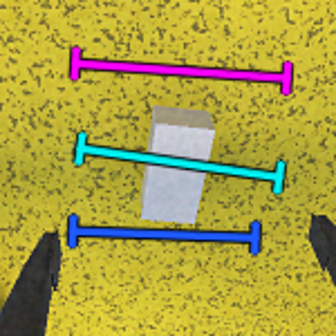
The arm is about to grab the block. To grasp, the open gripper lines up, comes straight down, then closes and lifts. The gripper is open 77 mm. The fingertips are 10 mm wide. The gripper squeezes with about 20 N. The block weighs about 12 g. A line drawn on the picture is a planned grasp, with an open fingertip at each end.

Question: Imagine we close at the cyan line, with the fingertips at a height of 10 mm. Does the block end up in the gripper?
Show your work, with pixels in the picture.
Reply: Open fingertips: (80, 148) and (279, 177)
Way in: clear.
The fingers overlap it by 6 mm from their tips.
Width at the pads: 20 mm
Once gripped, the pads press on it head-on.
Weight: about 12 g
Center of mass: (174, 165), 3 mm horizontally from the middle of where it's gripped
The pads can hold that.
Answer: Yes.
